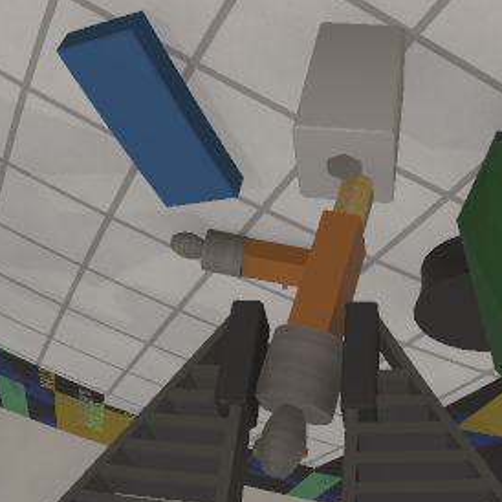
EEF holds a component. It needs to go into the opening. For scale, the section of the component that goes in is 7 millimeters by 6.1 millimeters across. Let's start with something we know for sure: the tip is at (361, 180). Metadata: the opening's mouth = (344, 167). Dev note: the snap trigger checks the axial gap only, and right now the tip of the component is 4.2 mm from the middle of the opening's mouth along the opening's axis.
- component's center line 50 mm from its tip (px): (288, 426)
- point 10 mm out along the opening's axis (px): (338, 205)
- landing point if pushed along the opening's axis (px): (363, 164)

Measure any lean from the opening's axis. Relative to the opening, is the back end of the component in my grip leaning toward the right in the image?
No

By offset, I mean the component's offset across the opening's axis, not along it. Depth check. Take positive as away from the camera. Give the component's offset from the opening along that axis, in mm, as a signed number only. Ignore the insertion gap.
-1.7

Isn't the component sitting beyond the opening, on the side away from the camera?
No

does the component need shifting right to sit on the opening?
no

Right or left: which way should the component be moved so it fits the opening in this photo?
left

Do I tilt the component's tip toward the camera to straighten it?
No.

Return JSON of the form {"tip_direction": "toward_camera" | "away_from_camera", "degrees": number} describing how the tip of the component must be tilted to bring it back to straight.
{"tip_direction": "away_from_camera", "degrees": 6.6}
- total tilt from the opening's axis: 9.8°
